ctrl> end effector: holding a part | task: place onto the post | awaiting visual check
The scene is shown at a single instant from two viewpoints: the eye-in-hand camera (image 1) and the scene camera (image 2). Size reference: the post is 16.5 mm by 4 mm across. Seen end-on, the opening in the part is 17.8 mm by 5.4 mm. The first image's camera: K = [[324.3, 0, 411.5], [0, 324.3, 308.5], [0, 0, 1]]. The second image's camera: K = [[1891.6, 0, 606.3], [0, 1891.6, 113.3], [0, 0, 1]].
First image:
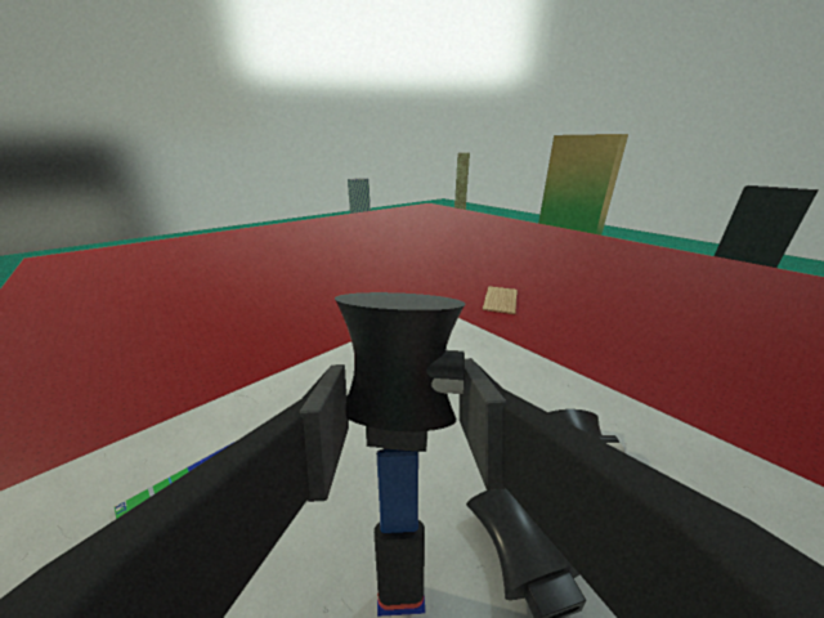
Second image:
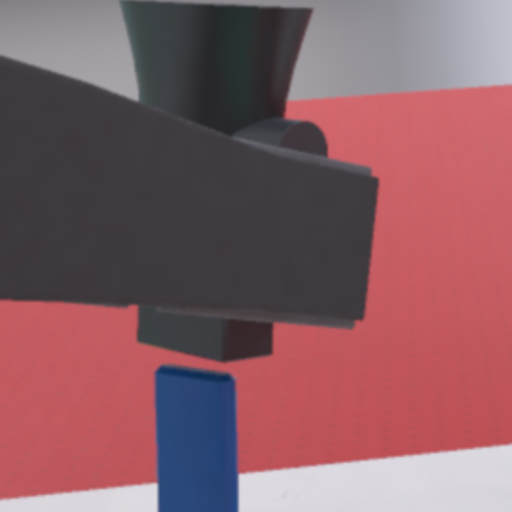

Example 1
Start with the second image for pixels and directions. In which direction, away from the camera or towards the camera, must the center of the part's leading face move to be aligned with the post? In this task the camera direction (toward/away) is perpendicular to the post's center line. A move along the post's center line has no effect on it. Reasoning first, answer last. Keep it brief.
The second image: leading end at (204, 349), post at (194, 369)
The first image: leading end at (397, 440), post at (397, 450)
Let g be the gap along the axis, d the offset away from the second image's camera, and s the offset to the right in the second image
s ≈ 1.6 mm
In the second image it looks 3.2 mm out along the axis: 0.98 g + 0.21 d = 3.2
In the first image it looks 0.3 mm across the axis (right is positive): -0.68 d + 0.74 s = 0.3
Solving: g = 3.0 mm, d = 1.3 mm
=> Towards
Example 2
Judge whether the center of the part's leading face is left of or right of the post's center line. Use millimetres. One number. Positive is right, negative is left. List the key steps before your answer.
Leading end at (204, 349), post at (194, 369)
Gap along the axis ≈ 2.9 mm
Pushed straight on, it lands at (204, 366)
Its miss has a component of 9.9 px right
Scale that way ≈ 6.23 px/mm
Offset = 9.9 / 6.23 = 1.6 mm
=> 1.6
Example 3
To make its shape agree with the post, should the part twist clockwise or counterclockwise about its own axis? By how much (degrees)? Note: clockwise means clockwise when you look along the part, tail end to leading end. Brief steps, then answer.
Across its leading end, its midline runs from (178, 353) to (229, 345)
Matched to the post, that would run from (181, 353) to (225, 344)
So it's rolled about 9° clockwise
=> Counterclockwise, 9°
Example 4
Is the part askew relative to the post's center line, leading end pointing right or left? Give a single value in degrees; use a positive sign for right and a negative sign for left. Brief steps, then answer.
Leading end at (204, 349)
50 mm back along its center line: (212, 45)
If it were straight, that would be at (196, 45)
The difference has a component of 16.1 px right
At about 6.28 px/mm, that's 16.1 / 6.28 = 2.6 mm
Its tail end leans asin(2.6 / 50) = 3° that way, so its leading end points left
=> -3
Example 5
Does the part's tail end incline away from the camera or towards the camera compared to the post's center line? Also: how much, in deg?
Away, 1°
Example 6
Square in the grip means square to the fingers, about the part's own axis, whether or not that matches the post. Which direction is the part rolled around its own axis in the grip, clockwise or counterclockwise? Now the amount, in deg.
Clockwise, 9°
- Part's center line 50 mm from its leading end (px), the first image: (398, 319)
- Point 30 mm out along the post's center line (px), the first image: (395, 384)
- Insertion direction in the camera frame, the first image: [0.00, 0.93, 0.36]
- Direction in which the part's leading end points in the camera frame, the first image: [-0.02, 0.95, 0.31]
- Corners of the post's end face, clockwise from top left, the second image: (158, 365), (166, 363), (231, 372), (223, 375)
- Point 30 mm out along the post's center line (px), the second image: (190, 187)
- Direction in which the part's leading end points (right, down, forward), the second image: [-0.04, 1.00, 0.06]
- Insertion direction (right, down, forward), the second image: [0.01, 1.00, 0.09]
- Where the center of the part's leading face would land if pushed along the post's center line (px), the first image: (398, 446)
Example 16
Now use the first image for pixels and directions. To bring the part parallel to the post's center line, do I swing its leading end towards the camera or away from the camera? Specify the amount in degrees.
Away, 3°
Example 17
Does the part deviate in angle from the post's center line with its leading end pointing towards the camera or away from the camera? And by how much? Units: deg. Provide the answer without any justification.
Towards, 3°
